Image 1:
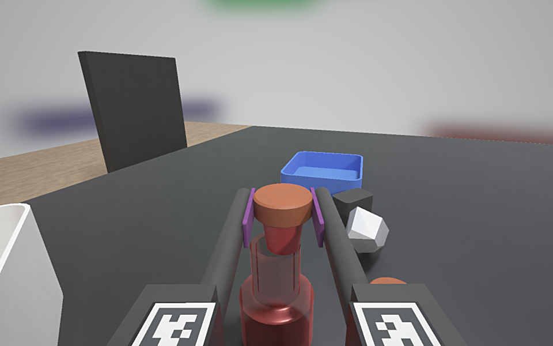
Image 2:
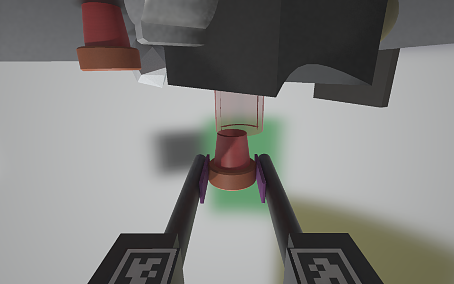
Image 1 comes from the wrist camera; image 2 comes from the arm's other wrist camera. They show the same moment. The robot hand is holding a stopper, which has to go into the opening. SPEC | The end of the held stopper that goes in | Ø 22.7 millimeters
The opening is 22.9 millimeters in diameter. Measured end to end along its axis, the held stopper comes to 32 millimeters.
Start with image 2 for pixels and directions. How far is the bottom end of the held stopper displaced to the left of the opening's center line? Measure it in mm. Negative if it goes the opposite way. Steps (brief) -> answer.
Leading end at [231, 132], opening at [239, 129]
Gap along the axis ≈ 1.3 mm
Pushed straight in, it lands at [231, 130]
Its miss has a component of 7.3 px to the left
Scale that way ≈ 1.6 px/mm
Offset = 7.3 / 1.6 = 4.6 mm
So: 4.6
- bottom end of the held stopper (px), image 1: [283, 245]
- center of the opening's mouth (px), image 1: [275, 244]
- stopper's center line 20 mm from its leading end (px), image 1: [282, 214]
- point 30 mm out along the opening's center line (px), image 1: [274, 197]
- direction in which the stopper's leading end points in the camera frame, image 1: [0.01, 0.94, 0.33]
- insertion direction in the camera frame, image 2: [-0.02, -0.95, -0.32]
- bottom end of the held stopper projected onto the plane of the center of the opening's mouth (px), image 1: [283, 247]

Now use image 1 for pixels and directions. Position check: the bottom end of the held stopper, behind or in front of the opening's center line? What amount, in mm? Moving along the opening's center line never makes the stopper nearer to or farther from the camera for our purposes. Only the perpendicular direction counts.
2.6 mm in front

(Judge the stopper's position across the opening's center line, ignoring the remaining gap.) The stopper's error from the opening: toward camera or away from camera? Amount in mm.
Toward camera, 2.6 mm.
